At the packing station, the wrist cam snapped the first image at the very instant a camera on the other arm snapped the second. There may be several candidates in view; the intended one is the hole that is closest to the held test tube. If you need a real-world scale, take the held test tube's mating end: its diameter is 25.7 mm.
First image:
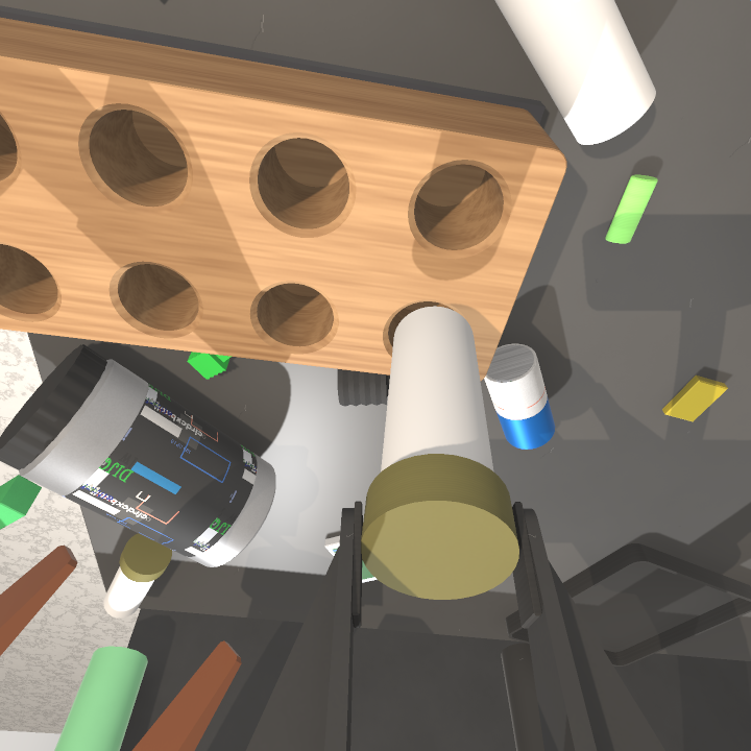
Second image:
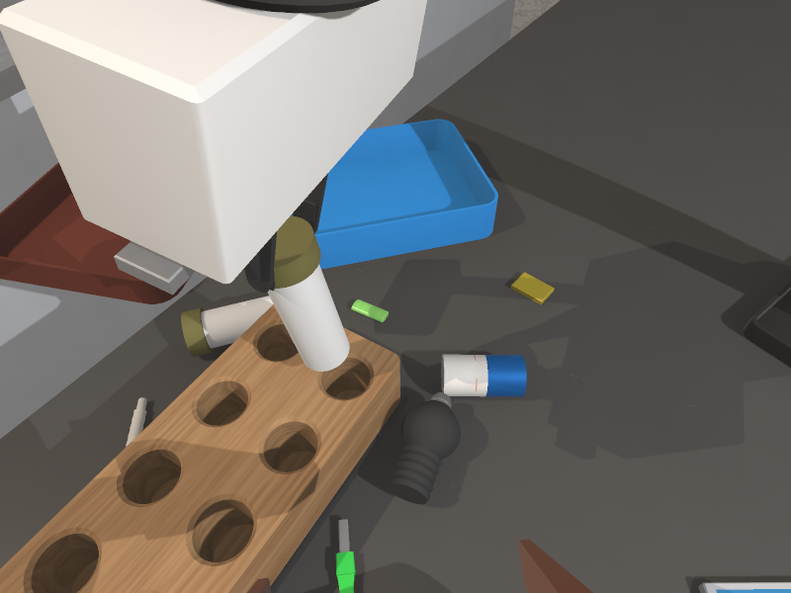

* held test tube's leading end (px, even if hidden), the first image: (433, 340)
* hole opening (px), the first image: (425, 336)
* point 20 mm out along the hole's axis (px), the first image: (430, 372)
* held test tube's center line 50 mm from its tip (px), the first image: (435, 445)
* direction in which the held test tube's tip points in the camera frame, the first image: [0.08, -0.57, 0.82]
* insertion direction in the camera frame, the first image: [0.00, -0.66, 0.75]
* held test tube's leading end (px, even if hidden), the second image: (326, 351)
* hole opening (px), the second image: (345, 375)
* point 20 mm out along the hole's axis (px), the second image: (342, 354)
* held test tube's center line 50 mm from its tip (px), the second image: (298, 290)
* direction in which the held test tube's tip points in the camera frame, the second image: [0.15, 0.64, 0.75]
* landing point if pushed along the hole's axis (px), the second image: (329, 368)
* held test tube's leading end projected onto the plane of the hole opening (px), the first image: (429, 312)
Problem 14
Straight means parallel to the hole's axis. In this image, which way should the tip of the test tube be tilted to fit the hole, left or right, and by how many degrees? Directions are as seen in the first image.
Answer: Left, 3.3 degrees
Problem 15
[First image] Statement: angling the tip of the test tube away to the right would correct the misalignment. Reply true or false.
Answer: false
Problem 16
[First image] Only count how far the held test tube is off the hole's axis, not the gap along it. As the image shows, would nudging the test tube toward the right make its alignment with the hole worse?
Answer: Yes
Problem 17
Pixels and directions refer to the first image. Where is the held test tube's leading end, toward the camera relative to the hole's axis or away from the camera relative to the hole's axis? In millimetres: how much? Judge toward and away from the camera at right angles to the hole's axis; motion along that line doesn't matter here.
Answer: toward, 10.0 mm
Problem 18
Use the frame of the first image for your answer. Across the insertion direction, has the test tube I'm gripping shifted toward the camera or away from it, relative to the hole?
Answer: It has shifted toward the camera.
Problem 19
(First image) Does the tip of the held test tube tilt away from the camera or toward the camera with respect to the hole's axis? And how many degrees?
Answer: away, 6.9 degrees
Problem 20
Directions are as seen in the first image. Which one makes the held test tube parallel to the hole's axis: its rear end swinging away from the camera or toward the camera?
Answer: away
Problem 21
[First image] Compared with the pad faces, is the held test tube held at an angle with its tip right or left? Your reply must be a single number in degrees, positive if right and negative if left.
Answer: 4.4
